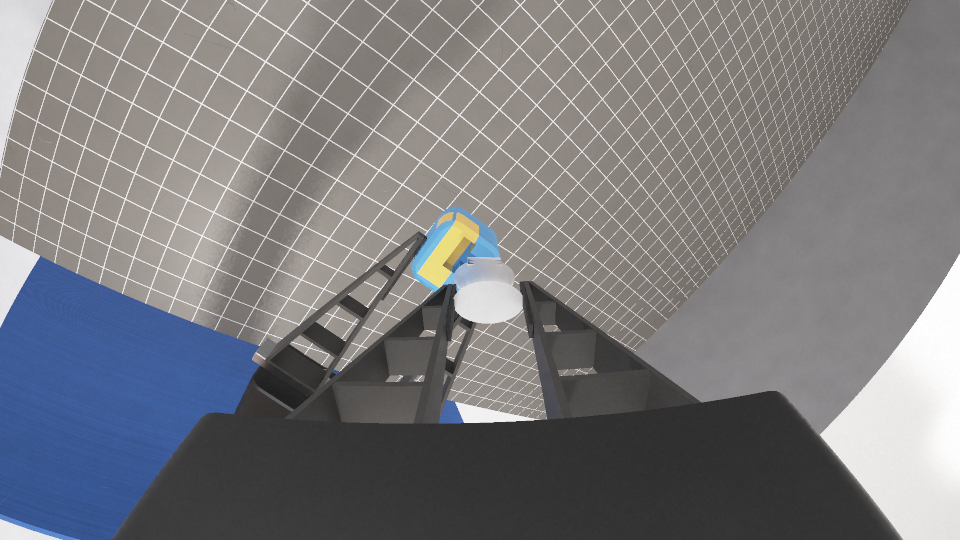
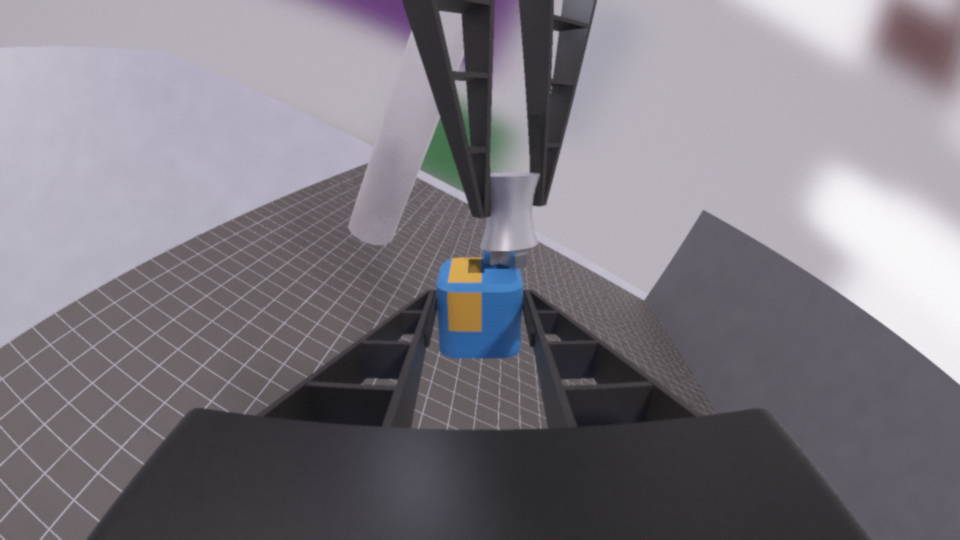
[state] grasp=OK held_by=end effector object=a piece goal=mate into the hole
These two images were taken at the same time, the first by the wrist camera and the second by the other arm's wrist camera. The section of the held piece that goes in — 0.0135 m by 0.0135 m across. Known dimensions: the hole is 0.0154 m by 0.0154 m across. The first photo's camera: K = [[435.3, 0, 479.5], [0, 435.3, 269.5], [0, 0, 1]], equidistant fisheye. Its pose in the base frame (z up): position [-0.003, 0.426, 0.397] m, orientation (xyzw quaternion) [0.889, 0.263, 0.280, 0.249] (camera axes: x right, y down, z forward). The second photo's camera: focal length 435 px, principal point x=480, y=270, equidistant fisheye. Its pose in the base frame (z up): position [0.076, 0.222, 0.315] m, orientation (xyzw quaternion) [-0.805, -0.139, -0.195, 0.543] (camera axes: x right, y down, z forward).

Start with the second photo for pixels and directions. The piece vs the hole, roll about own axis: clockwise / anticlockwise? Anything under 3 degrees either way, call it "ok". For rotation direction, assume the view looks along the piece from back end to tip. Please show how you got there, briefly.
Across its tip, its midline runs from x=495, y=266 to x=522, y=261
Matched to the hole, that would run from x=510, y=268 to x=508, y=259
So it's rolled about 55° clockwise
Answer: clockwise

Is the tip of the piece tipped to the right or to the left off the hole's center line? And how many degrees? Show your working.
Tip at x=509, y=263
30 mm back along its center line: x=510, y=183
If it were straight, that would be at x=510, y=183
The difference has a component of 0.2 px to the left
At about 2.81 px/mm, that's 0.2 / 2.81 = 0.1 mm
Its back end leans asin(0.1 / 30) = 0° that way
Answer: 0 degrees

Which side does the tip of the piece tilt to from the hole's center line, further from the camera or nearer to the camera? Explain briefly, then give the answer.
If it were straight, the piece would be seen about 70° from end-on
It's seen about 74° from end-on
Its back end leans 74 - 70 = 4° further from the camera, so its tip points nearer to the camera
Answer: nearer
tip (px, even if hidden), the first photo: x=483, y=272
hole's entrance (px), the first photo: x=468, y=261
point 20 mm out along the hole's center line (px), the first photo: x=467, y=280
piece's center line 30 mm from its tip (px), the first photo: x=488, y=299
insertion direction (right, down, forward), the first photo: [-0.01, -0.35, 0.94]
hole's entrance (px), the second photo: x=488, y=265
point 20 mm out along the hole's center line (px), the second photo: x=489, y=213
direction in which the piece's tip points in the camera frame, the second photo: [0.00, 0.96, 0.29]
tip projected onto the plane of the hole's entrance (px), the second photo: x=509, y=265
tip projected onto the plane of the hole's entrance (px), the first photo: x=483, y=271

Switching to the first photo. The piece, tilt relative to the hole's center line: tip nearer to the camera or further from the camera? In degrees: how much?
further, 3 degrees

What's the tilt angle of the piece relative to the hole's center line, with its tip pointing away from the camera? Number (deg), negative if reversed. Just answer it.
+3
